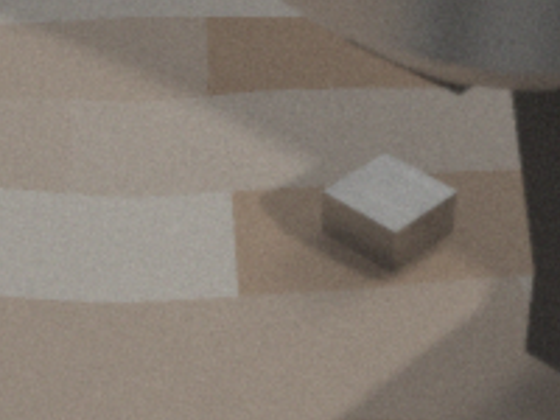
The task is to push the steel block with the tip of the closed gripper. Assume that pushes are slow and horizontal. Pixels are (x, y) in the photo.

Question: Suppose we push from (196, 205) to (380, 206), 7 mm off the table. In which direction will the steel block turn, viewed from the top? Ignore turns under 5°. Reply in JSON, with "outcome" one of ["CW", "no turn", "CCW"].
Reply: {"outcome": "no turn"}
